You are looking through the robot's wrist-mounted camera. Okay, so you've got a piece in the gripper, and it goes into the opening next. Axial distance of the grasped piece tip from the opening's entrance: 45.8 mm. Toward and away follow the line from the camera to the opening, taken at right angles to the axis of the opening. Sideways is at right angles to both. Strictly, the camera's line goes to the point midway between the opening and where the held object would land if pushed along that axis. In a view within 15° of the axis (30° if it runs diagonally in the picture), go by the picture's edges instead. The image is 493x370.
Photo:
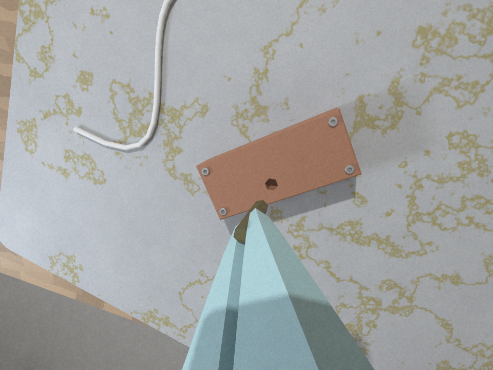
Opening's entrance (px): [271, 184]
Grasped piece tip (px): [261, 206]
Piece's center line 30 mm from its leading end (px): [242, 234]
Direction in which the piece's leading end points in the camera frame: [0.29, -0.30, 0.91]
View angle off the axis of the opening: 17.9°
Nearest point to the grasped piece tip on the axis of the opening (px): [258, 210]
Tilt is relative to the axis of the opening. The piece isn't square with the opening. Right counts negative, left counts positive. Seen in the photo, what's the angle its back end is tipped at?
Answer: 3.0°
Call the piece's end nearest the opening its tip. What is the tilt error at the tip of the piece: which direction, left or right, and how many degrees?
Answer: Right, 3.0°
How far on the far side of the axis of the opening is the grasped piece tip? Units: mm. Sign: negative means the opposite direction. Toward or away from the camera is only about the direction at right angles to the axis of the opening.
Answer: -2.7
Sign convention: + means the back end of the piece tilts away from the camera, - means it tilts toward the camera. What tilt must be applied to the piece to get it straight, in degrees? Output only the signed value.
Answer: -3.0
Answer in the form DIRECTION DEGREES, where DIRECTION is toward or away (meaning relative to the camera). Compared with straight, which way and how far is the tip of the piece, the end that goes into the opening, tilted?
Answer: toward 3.0
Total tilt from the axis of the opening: 4.2°
